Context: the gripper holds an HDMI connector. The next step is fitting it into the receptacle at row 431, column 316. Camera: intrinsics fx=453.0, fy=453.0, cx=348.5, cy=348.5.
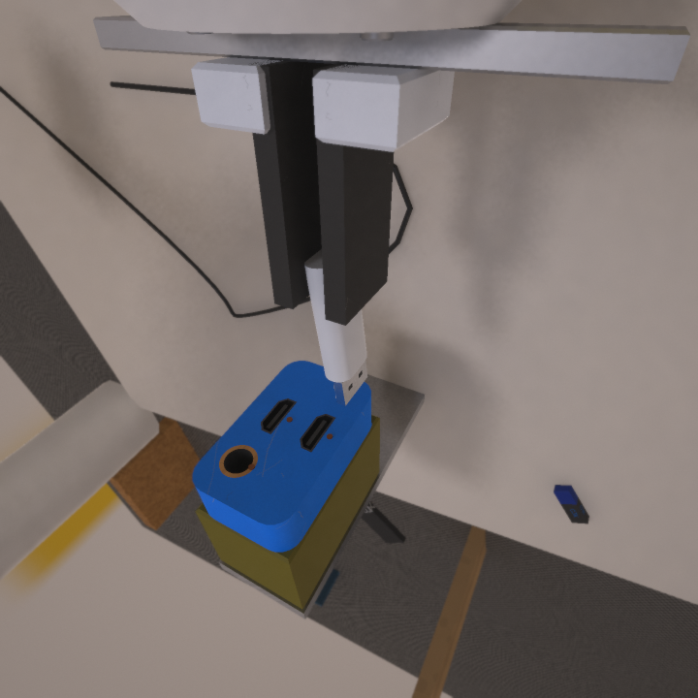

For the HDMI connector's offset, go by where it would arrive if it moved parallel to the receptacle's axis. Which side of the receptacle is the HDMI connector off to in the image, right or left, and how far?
Right, 12.0 mm
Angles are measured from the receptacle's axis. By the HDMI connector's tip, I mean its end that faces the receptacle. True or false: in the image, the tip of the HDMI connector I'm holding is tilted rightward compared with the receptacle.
True
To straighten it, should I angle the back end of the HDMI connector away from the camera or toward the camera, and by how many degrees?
Toward the camera, 6.5 degrees
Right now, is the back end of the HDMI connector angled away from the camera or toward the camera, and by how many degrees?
Away from the camera, 6.5 degrees
